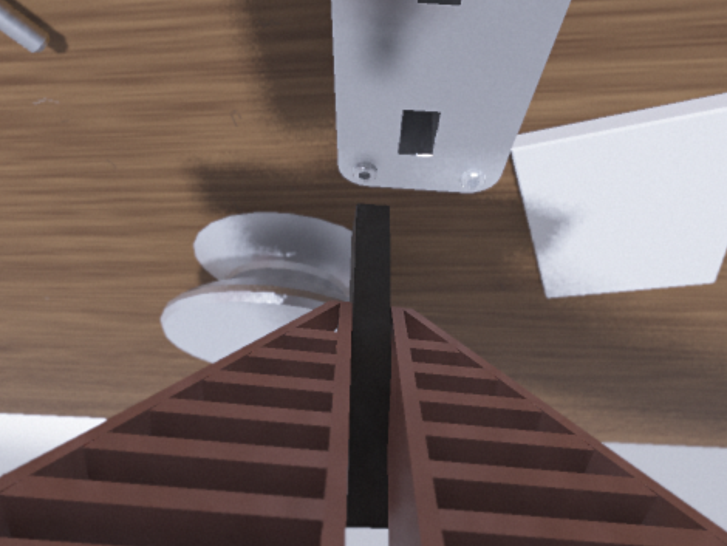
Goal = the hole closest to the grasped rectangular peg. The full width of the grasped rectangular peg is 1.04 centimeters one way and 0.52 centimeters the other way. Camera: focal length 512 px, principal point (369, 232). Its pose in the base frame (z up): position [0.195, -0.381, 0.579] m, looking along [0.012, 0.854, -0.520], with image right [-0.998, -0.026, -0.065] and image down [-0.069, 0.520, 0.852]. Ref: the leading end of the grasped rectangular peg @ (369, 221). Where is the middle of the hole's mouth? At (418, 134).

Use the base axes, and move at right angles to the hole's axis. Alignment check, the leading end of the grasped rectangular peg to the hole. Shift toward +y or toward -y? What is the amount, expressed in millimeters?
+y, 1 mm
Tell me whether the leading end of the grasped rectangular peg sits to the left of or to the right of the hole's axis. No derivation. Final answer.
left
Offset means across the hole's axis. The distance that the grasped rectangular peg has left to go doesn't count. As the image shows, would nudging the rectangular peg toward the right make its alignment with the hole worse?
No
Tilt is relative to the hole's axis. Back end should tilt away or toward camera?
toward
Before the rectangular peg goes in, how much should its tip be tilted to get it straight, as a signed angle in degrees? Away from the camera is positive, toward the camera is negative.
+2.4°
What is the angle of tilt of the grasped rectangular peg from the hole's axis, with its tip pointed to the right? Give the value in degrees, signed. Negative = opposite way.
-2.9
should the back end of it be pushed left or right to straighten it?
left
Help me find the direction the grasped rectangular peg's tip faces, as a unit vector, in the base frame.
[0.05, -0.04, -1.00]
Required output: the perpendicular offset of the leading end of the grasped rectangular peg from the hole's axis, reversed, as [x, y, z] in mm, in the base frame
[-7.8, 1.1, 0.0]
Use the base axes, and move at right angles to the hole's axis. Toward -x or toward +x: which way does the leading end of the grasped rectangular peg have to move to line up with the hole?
-x
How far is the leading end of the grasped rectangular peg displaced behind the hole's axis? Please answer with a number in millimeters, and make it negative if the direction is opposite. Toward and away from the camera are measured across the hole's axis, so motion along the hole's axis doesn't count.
-1
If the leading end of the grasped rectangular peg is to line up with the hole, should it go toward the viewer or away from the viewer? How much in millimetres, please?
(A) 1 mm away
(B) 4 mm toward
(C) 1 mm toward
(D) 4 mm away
A
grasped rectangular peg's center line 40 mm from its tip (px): (365, 495)
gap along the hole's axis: 21 mm
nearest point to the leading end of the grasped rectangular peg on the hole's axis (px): (416, 227)
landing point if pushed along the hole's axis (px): (376, 127)
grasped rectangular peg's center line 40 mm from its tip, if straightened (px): (348, 493)
